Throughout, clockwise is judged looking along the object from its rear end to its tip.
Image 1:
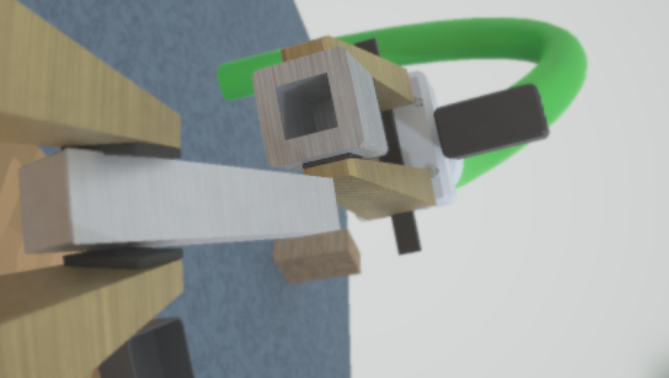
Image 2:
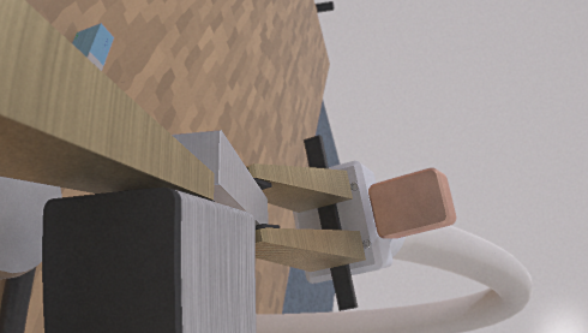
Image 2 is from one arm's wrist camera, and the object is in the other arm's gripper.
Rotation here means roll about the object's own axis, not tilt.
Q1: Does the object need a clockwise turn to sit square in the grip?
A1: Yes
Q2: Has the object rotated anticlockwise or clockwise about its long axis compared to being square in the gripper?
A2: Anticlockwise
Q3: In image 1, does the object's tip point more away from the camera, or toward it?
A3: Away
